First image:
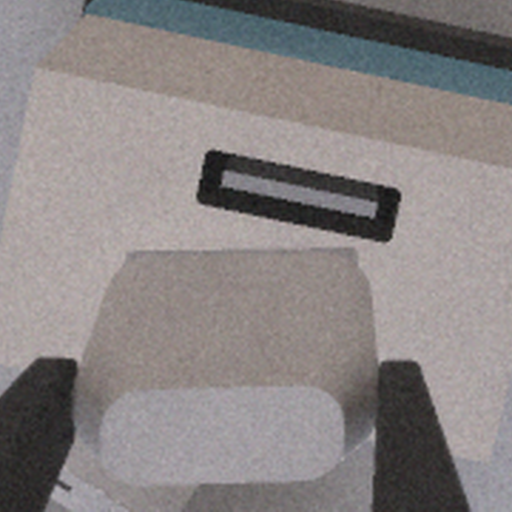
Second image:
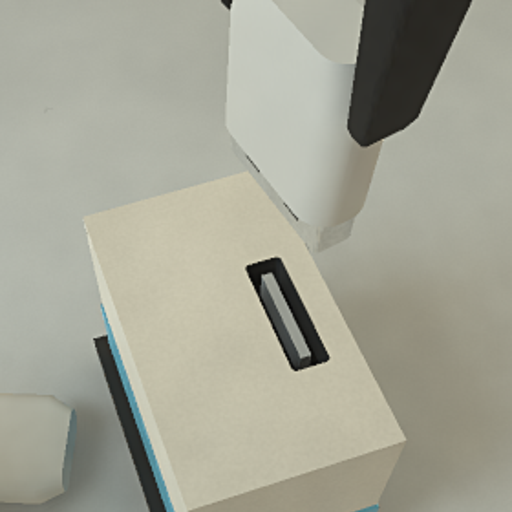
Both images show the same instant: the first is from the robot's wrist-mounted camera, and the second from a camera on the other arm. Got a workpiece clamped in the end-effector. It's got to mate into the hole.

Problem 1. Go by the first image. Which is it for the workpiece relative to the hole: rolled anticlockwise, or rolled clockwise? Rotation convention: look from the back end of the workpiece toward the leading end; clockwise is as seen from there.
Anticlockwise
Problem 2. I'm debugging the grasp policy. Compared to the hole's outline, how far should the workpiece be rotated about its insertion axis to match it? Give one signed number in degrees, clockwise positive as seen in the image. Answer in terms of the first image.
12°
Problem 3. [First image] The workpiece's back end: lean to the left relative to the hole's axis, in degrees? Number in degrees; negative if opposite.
-4
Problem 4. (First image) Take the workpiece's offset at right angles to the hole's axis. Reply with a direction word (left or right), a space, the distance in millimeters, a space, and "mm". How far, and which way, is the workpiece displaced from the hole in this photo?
left 4.1 mm
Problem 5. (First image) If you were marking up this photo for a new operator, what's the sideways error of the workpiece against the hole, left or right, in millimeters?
Left, 4.1 mm
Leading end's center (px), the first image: [242, 278]
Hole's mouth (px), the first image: [299, 196]
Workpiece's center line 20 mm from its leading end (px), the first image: [232, 365]
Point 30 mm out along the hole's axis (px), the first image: [277, 295]
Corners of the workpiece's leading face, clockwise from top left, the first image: [125, 250], [358, 246], [357, 306], [126, 311]
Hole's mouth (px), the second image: [286, 311]
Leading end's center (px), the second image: [288, 191]
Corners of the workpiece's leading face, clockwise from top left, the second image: [228, 147], [264, 131], [351, 237], [314, 256]
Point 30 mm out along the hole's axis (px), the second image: [300, 196]
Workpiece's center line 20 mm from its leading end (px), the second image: [304, 90]
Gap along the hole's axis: 27.3 mm
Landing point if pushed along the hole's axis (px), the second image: [277, 295]
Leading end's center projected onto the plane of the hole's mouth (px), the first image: [267, 190]
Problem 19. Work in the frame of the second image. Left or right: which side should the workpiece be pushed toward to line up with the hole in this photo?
right
